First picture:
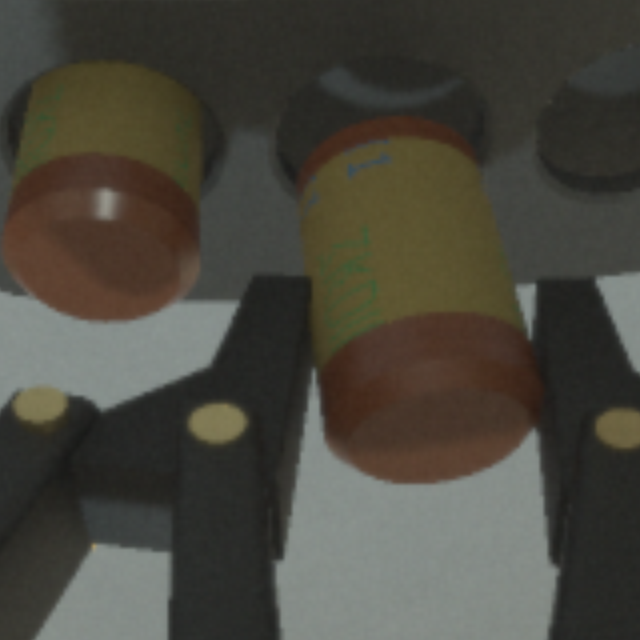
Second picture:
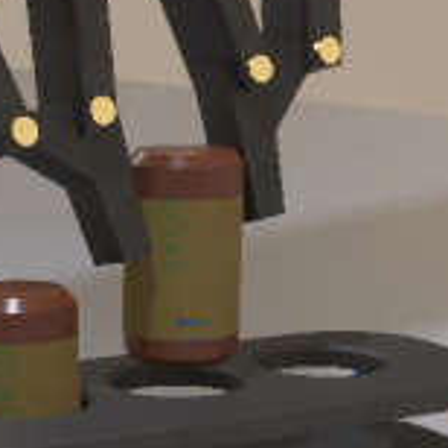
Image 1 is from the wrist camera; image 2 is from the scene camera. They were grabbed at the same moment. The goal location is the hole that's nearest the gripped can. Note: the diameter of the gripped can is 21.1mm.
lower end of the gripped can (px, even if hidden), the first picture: (386, 173)
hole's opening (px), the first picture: (381, 144)
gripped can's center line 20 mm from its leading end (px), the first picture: (412, 303)
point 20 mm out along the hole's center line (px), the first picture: (405, 270)
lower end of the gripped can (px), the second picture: (180, 358)
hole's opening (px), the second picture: (177, 378)
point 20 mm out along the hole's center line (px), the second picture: (178, 269)
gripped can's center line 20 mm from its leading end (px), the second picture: (182, 247)
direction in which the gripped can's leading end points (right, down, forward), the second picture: [0.01, 0.94, 0.34]
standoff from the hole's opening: 3.9 mm
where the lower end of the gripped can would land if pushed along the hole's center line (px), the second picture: (179, 379)
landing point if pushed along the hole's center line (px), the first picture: (381, 150)

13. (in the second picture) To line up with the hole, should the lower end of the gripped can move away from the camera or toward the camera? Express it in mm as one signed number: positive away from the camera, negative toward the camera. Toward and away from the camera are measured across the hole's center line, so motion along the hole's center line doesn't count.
0.8
